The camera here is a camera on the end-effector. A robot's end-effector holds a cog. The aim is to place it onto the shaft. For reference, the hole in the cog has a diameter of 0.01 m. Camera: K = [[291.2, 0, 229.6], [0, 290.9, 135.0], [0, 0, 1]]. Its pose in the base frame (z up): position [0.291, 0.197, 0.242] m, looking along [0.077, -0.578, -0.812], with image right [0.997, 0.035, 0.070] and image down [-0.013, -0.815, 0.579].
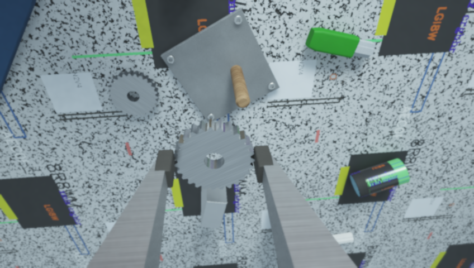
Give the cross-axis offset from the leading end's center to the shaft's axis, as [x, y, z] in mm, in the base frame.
[20.0, 1.2, 0.0]
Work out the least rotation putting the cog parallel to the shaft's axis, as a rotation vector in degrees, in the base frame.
[1, 2, 0]
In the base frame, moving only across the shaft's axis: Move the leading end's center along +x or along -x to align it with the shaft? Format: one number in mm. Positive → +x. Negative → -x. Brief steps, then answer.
Move right ≈ 19.9 mm, along [0.99, 0.14, 0.00]
Move to the far side ≈ 1.7 mm, along [0.14, -0.99, 0.00]
x: 19.9 × 0.99 + 1.7 × 0.14 = 19.9 mm
Answer: 19.9
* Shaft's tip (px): (243, 102)
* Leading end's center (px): (214, 152)
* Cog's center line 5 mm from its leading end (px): (214, 158)
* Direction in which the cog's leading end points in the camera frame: [-0.03, -0.56, 0.83]
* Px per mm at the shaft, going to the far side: 1.3
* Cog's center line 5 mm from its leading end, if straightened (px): (214, 158)
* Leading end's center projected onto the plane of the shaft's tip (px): (212, 104)
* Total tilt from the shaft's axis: 3°
